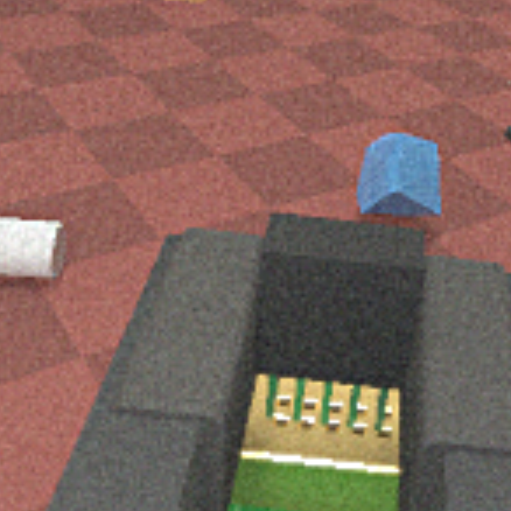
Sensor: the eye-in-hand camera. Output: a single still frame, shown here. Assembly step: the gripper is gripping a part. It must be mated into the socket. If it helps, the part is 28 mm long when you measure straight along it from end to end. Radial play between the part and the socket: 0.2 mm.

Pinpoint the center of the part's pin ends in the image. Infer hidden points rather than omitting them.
x=325, y=411
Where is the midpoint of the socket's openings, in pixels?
x=334, y=416
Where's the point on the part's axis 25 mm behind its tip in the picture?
x=344, y=255
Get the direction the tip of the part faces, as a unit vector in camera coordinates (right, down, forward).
[-0.11, 0.87, 0.49]
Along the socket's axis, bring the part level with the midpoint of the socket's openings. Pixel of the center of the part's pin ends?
x=323, y=430
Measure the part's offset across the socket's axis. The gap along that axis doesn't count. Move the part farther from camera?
Yes
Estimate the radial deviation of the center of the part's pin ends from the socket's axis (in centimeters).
0.3 cm
